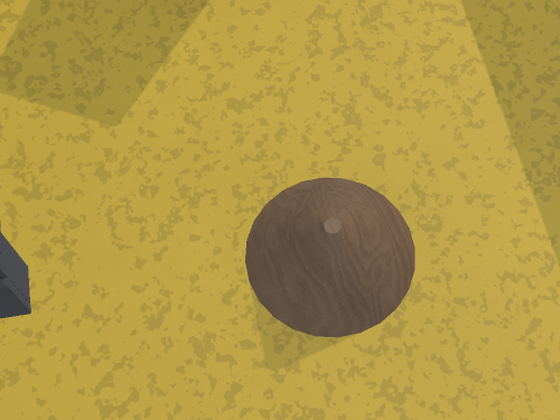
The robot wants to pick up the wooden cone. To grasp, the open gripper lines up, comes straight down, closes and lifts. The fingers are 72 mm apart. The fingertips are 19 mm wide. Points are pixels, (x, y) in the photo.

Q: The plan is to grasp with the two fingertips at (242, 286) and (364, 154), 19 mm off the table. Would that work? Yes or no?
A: No
